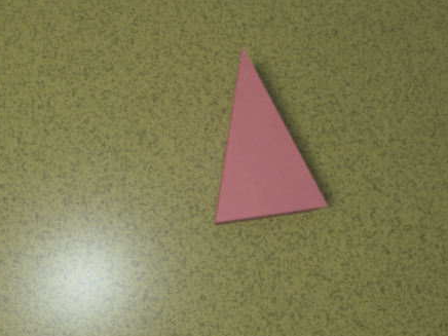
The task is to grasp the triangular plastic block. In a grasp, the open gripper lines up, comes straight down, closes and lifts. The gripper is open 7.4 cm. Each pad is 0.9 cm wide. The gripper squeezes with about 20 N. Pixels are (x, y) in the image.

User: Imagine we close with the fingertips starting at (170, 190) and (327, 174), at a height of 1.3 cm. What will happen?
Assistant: It's held firmly, and lifts cleanly.
